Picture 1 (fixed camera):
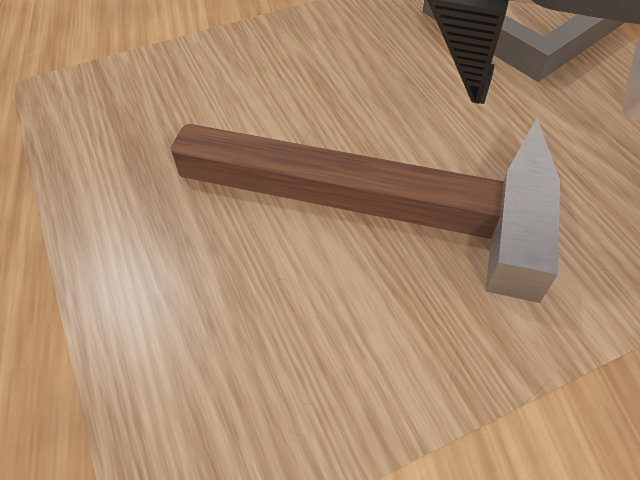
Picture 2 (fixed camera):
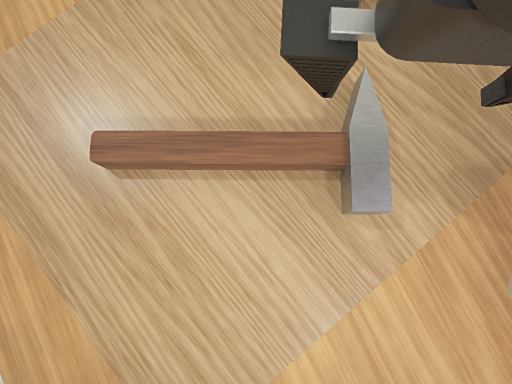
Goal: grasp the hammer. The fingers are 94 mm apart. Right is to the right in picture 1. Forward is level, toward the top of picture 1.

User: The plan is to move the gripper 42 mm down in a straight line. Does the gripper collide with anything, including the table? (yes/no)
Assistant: no
